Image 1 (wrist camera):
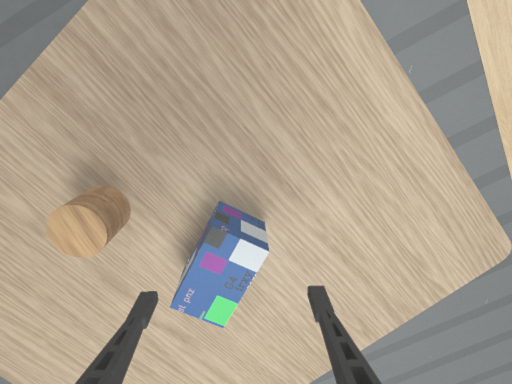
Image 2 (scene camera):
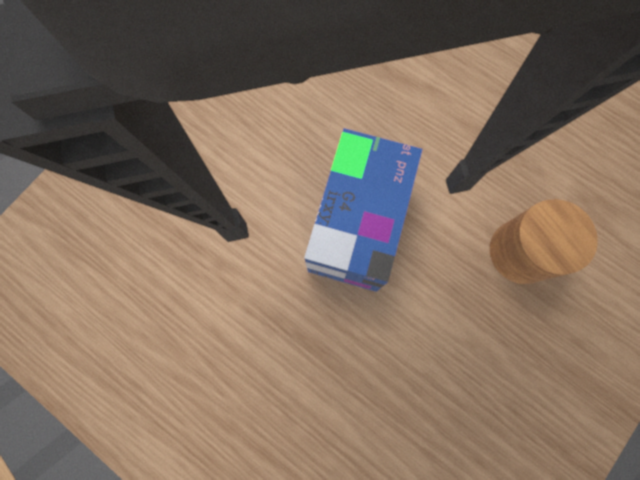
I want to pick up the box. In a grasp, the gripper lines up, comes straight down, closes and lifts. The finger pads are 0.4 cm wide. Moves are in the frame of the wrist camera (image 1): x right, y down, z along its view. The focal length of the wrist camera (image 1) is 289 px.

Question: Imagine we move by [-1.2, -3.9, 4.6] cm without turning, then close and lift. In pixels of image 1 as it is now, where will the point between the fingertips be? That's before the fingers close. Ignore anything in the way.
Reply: [221, 215]

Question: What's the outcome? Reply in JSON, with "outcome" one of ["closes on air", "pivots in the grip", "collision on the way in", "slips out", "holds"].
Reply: {"outcome": "slips out"}
